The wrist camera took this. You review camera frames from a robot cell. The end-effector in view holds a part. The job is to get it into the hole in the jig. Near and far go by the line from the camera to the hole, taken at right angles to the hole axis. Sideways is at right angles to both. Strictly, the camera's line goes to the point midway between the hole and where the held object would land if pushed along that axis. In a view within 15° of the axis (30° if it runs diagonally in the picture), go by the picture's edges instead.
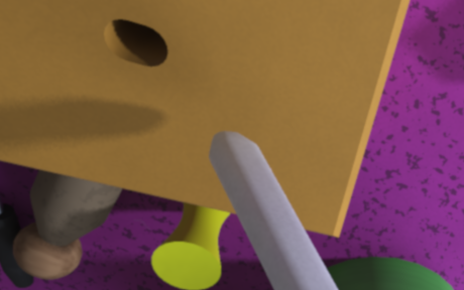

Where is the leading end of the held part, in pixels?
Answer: [227, 140]

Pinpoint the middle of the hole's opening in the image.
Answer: [136, 43]

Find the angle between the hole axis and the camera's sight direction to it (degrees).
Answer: 31

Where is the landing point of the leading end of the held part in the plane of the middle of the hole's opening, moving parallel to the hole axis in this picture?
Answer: [235, 115]

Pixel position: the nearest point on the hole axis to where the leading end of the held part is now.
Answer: [121, 66]

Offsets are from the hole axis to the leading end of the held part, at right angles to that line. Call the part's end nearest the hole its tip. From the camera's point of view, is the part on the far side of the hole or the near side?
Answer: The far side

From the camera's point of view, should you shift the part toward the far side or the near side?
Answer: The near side

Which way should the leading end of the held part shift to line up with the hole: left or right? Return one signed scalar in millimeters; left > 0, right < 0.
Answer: 19.4

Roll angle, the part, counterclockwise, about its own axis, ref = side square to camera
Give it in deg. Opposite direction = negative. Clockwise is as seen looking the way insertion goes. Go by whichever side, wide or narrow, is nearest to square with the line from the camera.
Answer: -35

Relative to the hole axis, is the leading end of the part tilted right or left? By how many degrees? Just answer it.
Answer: 28° left

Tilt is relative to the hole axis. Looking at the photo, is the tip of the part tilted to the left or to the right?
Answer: To the left.

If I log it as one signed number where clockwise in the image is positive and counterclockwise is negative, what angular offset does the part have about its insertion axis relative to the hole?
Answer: 7°

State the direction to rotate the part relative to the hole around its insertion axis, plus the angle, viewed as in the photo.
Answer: counterclockwise, 7°
